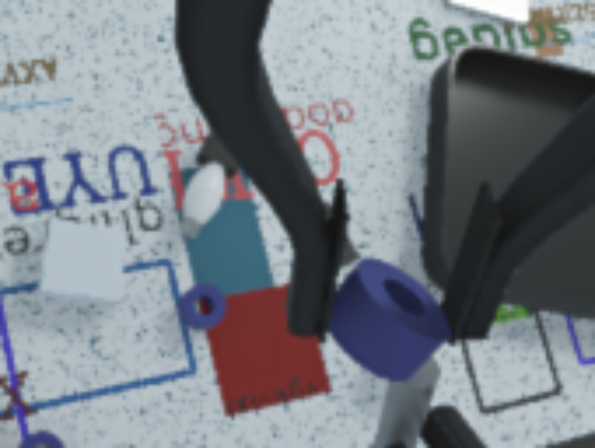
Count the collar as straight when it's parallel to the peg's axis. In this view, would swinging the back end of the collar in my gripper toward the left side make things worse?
No
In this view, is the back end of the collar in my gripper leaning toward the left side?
No
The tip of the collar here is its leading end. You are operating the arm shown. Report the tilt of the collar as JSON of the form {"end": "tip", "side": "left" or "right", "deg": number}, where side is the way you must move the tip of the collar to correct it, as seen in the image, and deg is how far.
{"end": "tip", "side": "right", "deg": 25}
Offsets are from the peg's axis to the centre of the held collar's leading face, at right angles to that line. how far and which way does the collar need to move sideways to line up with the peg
10 mm right
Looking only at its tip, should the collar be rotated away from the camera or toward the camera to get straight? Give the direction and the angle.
Away from the camera, 25°
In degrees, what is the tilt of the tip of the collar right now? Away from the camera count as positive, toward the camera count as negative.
-25°
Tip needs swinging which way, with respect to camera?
Away from the camera.
